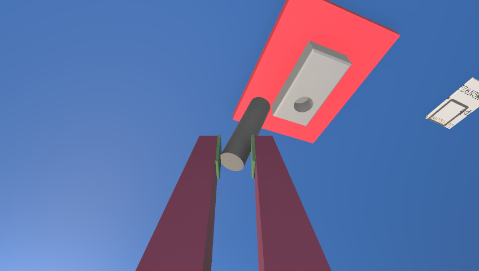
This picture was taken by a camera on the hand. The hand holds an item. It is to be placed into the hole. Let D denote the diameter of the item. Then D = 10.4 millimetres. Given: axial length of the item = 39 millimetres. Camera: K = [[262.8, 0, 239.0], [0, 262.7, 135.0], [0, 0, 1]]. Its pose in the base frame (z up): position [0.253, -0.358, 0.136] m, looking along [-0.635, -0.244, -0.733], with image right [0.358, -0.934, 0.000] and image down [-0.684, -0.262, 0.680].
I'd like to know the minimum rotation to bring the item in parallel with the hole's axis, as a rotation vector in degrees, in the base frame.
[19, 8, 0]

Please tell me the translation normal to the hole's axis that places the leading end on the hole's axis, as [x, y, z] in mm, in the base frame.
[0.3, -27.3, 0.0]

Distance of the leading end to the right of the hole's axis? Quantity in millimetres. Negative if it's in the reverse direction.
-22.1

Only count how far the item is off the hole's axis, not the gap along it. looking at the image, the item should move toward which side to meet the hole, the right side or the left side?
the right side

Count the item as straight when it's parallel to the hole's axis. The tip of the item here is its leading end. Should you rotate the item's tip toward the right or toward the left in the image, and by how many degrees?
Toward the left, 20°

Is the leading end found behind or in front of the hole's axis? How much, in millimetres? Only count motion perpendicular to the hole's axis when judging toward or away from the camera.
16.0 mm in front

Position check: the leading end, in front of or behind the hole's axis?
In front

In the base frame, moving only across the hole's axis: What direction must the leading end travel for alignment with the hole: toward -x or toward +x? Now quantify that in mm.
0.3 mm +x

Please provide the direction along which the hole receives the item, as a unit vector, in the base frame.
[0.00, 0.00, -1.00]
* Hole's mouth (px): (303, 104)
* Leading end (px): (260, 105)
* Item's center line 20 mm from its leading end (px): (247, 131)
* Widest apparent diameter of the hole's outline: 20 px
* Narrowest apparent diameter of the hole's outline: 15 px
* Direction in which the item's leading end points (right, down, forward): [0.35, -0.65, 0.68]
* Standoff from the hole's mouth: 13.8 mm
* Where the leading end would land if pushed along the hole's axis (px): (258, 90)
